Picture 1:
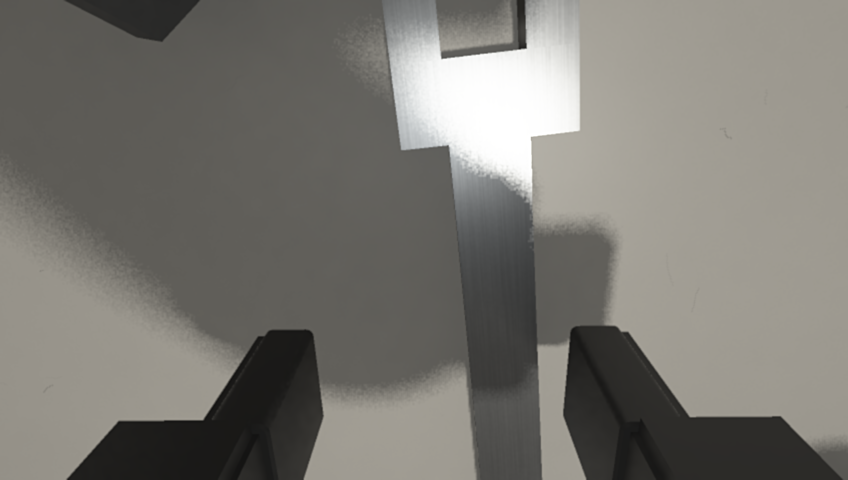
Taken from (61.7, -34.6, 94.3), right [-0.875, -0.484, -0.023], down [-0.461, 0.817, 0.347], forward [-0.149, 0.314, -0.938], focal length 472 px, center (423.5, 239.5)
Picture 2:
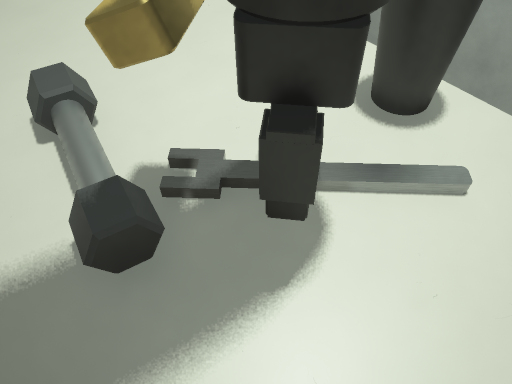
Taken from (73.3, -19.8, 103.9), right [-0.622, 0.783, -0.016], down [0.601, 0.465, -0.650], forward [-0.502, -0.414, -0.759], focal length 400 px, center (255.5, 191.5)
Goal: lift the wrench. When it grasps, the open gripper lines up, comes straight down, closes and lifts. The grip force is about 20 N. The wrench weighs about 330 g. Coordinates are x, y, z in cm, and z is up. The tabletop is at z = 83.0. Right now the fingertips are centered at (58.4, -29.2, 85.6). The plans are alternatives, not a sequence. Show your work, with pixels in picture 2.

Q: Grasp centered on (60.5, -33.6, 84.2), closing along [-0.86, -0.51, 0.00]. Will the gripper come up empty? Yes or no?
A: Open fingertips: (210, 203) and (225, 145)
Their height above the table: 1.2 cm
Way in: clear.
Between the pads: nothing. They close 0.2 cm short of it.
Answer: Yes

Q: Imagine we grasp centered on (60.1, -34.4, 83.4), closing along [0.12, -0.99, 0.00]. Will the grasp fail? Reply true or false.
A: Open fingertips: (185, 159) and (248, 187)
Their height above the table: 0.4 cm
Way in: a finger hits the wrench at (178, 158).
Answer: true

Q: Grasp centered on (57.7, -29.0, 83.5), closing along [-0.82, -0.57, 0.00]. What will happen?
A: Open fingertips: (298, 218) and (299, 158)
Their height above the table: 0.5 cm
Way in: clear.
The fingers overlap it by 0.5 cm from their tips.
Width at the pads: 1.6 cm
Once gripped, the pads press on it head-on.
Weight: about 330 g
Center of mass: (300, 175), 0.1 cm horizontally from the middle of where it's gripped
The pads can hold that.
Answer: It's held firmly, and lifts cleanly.

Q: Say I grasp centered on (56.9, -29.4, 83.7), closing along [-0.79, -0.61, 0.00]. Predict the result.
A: Open fingertips: (302, 206) and (298, 148)
Their height above the table: 0.7 cm
Way in: clear.
The fingers overlap it by 0.3 cm from their tips.
Width at the pads: 1.7 cm
Once gripped, the pads press on it head-on.
Weight: about 330 g
Center of mass: (300, 175), 0.0 cm horizontally from the middle of where it's gripped
The pads can hold that.
Answer: It's held firmly, and lifts cleanly.

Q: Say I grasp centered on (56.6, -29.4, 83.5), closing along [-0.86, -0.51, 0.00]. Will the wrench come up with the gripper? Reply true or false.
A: Open fingertips: (299, 205) and (304, 148)
Their height above the table: 0.5 cm
Way in: clear.
The fingers overlap it by 0.5 cm from their tips.
Width at the pads: 1.8 cm
Once gripped, the pads press on it head-on.
Weight: about 330 g
Center of mass: (300, 175), 0.2 cm horizontally from the middle of where it's gripped
The pads can hold that.
Answer: true
